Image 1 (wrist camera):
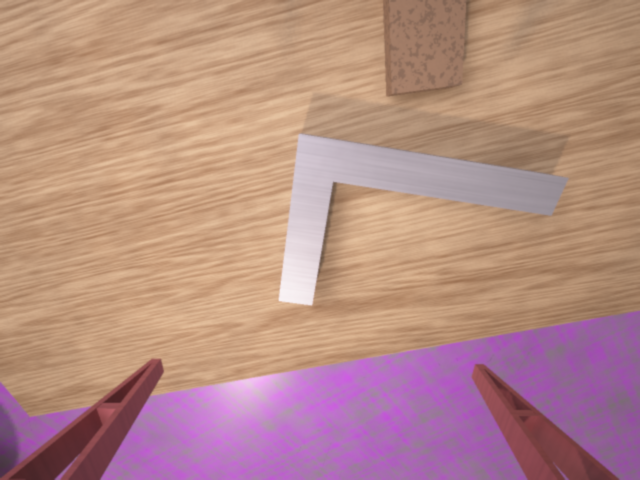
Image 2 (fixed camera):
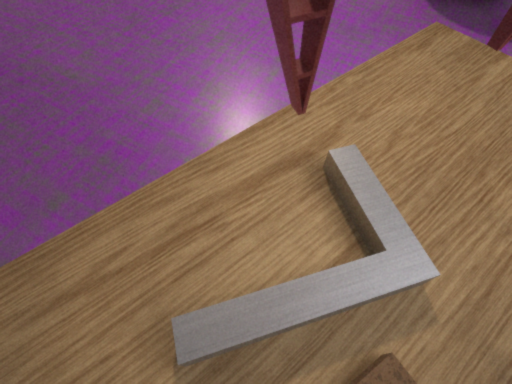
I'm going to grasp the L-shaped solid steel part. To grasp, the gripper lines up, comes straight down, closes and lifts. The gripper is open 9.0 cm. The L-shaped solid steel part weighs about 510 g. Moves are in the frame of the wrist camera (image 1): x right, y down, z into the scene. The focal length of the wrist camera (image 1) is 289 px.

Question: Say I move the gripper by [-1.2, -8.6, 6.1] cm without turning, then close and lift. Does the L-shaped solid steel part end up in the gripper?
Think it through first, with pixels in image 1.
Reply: Open fingertips: [204, 140] and [384, 143]
Their height above the table: 0.4 cm
Way in: a finger hits the L-shaped solid steel part at [389, 148].
Answer: No

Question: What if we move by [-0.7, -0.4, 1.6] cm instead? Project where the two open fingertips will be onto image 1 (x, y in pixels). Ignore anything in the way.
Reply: [168, 332] and [429, 337]

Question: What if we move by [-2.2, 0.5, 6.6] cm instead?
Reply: [189, 320] and [364, 323]

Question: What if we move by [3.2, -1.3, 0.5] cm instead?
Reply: [276, 315] and [569, 320]
